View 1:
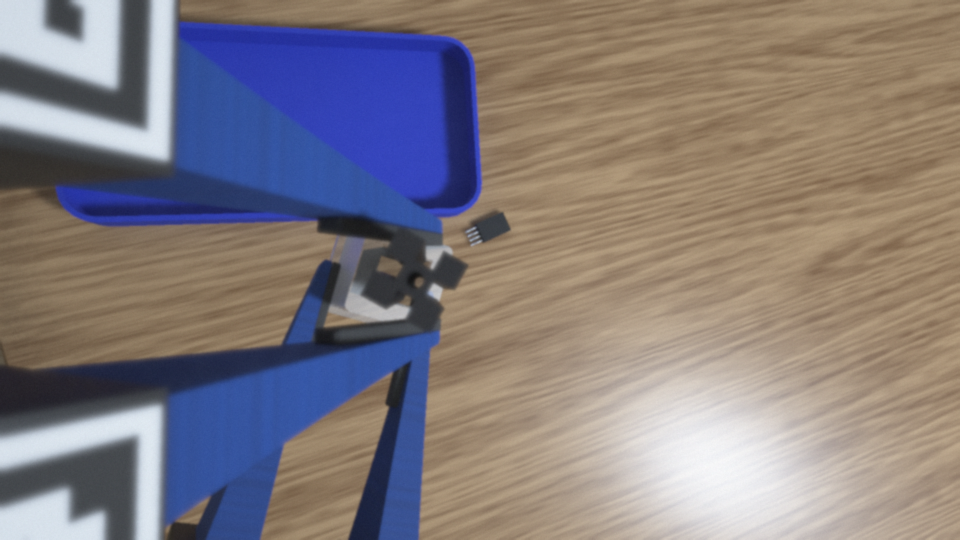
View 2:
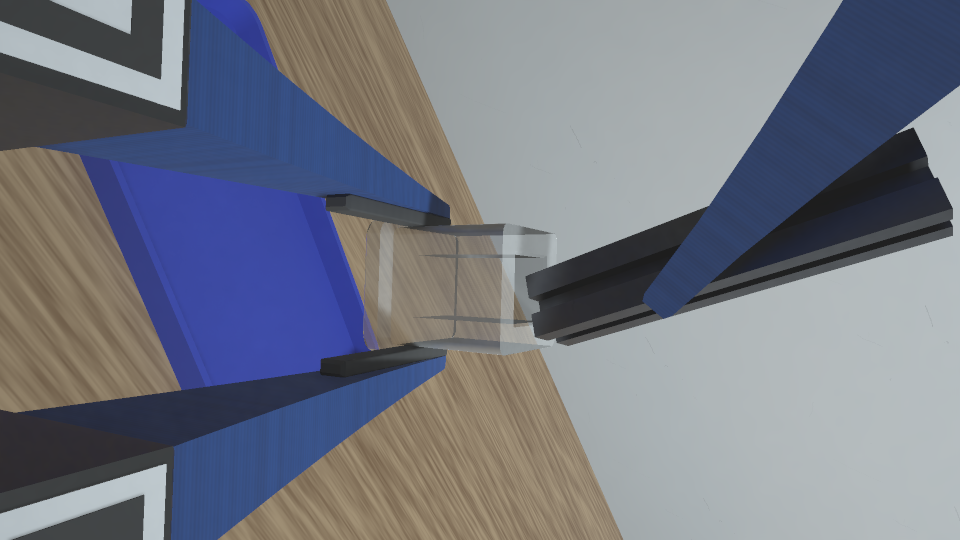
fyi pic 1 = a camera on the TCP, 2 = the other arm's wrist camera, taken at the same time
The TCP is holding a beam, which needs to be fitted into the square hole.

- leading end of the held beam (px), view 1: [420, 282]
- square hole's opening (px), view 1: [401, 277]
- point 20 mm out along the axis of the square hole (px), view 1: [433, 278]
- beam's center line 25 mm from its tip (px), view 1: [418, 281]
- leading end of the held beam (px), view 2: [547, 311]
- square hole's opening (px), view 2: [531, 289]
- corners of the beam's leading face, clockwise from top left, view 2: [525, 276], [558, 289], [568, 346], [534, 337]
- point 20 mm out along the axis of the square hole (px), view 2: [655, 293]
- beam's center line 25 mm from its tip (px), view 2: [700, 260]
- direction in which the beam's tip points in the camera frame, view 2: [-0.77, 0.32, 0.55]
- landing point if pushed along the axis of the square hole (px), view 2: [530, 310]
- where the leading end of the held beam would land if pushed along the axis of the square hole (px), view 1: [415, 282]
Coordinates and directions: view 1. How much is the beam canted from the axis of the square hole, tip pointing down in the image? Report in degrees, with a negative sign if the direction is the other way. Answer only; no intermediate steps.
1
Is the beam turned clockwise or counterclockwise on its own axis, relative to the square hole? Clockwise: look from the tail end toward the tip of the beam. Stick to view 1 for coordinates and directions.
clockwise
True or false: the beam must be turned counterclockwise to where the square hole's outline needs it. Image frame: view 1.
True
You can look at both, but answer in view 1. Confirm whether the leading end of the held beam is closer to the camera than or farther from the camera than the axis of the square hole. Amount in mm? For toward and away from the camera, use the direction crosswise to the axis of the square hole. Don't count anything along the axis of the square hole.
3 mm farther
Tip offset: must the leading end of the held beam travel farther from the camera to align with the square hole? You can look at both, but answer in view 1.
no
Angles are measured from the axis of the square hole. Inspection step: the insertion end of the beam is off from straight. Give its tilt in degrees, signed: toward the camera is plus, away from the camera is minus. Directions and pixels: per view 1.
-20°
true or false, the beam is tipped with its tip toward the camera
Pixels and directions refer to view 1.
false
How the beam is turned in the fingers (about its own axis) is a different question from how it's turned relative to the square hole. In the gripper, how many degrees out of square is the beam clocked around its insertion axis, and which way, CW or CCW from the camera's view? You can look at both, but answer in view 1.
28° CW
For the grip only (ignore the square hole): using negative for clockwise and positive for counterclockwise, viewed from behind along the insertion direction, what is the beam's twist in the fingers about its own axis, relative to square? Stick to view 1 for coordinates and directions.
-28°
